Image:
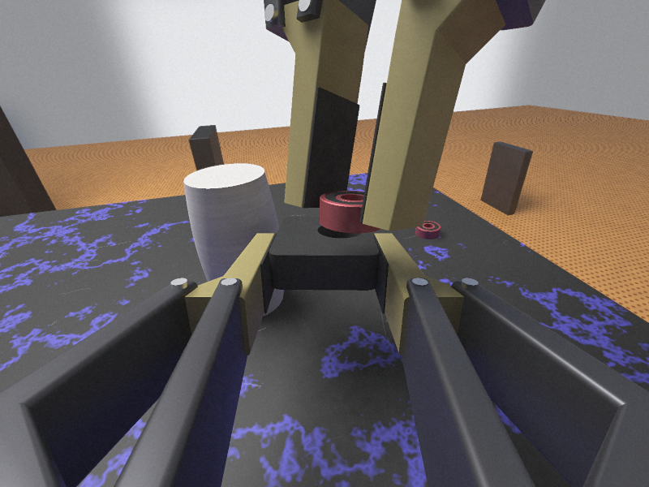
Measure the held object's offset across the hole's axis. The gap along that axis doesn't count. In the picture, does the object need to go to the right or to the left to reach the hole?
It needs to go to the left.
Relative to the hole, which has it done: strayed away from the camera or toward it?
toward
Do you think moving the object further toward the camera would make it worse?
Yes
